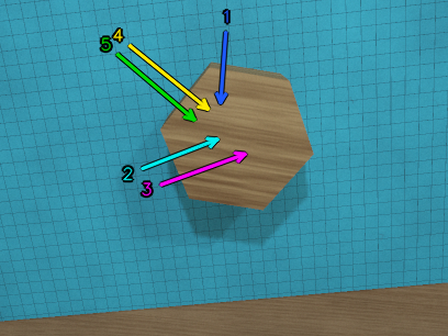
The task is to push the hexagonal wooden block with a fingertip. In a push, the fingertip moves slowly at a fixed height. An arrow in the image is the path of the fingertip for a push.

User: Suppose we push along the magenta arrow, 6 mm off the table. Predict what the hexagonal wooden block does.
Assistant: It slides, and turns counterclockwise by about 30° (seen from above).
